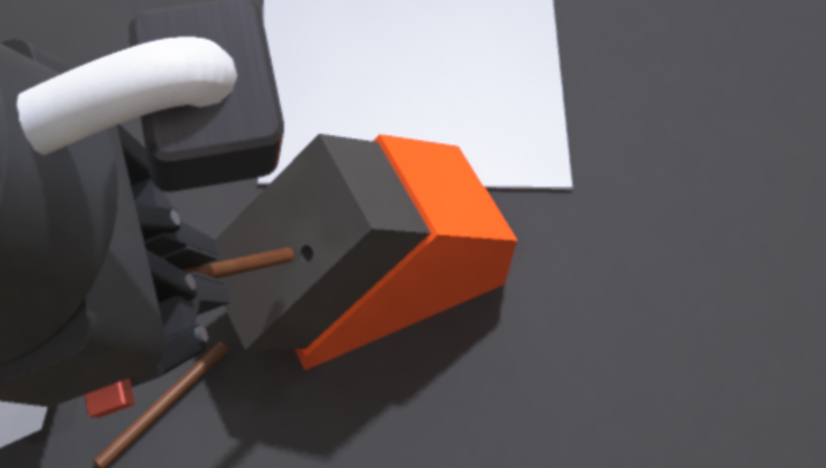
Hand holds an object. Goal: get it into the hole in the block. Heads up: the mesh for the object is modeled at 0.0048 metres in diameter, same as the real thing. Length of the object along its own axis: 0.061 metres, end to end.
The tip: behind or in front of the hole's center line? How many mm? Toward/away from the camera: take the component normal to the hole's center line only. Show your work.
Tip at (288, 255), hole at (306, 253)
Gap along the axis ≈ 6.9 mm
Pushed straight in, it lands at (302, 255)
Its miss has a component of 4.0 px away from the viewer
Scale that way ≈ 2.27 px/mm
Offset = 4.0 / 2.27 = 1.8 mm
=> Behind, 1.8 mm

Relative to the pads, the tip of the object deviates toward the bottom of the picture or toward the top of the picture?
Up

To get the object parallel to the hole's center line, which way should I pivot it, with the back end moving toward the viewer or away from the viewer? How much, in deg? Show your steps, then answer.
If it were straight, the object would be seen about 43° from end-on
It's seen about 40° from end-on
Its back end leans 43 - 40 = 3° toward the viewer, so its tip points away from the viewer
=> Away, 3 degrees

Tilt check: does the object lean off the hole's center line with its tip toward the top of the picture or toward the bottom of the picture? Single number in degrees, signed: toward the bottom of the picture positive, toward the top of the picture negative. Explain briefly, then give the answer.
Tip at (288, 255)
30 mm back along its center line: (227, 268)
If it were straight, that would be at (222, 251)
The difference has a component of 16.4 px toward the bottom of the picture
At about 3.26 px/mm, that's 16.4 / 3.26 = 5.0 mm
Its back end leans asin(5.0 / 30) = 10° that way, so its tip points toward the top of the picture
=> -10

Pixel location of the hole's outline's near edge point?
(313, 254)

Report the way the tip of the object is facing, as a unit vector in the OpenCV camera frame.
[0.62, -0.06, 0.78]

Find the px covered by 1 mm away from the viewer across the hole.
2.3
